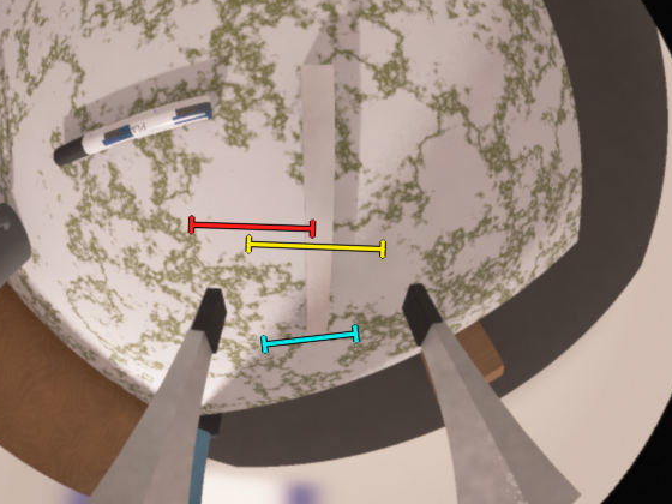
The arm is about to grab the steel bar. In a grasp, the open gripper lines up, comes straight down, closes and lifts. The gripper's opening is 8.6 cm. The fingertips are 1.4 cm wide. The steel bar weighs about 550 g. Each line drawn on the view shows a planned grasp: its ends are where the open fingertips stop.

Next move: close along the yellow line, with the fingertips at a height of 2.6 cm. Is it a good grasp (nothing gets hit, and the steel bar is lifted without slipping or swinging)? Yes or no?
No
